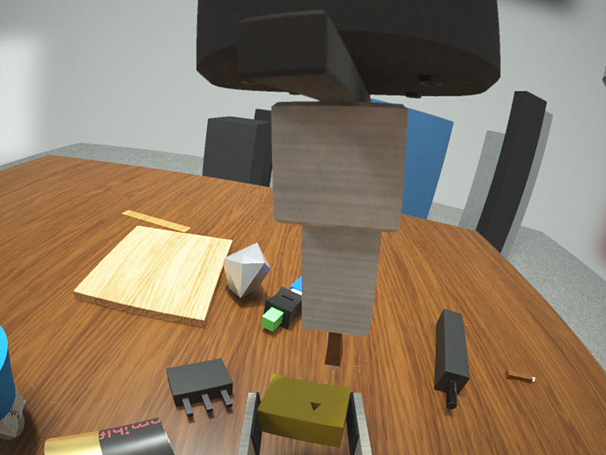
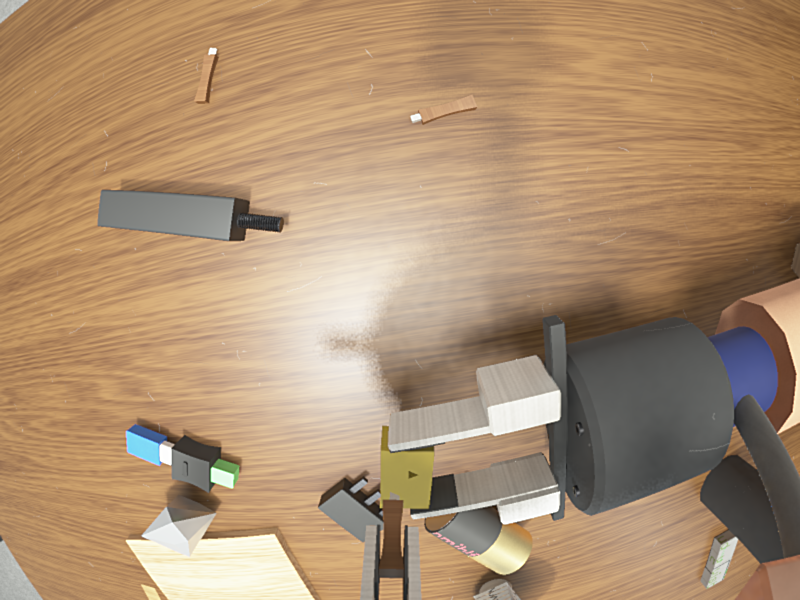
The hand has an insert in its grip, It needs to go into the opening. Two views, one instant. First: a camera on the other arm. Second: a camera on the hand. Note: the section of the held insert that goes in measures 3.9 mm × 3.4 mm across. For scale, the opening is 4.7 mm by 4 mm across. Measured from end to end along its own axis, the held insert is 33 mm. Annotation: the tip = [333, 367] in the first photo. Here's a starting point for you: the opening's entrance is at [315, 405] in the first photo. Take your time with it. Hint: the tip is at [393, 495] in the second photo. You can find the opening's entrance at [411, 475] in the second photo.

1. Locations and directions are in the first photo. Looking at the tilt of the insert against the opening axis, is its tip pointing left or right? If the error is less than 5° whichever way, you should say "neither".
neither
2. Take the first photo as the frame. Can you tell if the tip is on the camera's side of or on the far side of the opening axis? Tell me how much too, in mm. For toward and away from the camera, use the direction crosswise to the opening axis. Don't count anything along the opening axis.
6.3 mm to the far side
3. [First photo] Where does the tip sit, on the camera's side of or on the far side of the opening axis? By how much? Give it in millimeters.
6.3 mm to the far side
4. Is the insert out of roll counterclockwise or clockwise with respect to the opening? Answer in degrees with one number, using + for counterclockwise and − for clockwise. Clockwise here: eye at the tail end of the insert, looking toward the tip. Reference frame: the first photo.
0
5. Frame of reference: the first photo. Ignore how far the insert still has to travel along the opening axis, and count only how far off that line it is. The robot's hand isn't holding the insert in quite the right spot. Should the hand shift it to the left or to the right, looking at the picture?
It should shift it to the left.
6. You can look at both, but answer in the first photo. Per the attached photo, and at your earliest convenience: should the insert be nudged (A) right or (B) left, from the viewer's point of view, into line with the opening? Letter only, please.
B
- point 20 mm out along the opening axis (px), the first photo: [316, 371]
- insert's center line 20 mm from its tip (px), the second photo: [392, 539]
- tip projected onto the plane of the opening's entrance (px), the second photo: [393, 466]
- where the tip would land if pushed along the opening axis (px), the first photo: [330, 393]
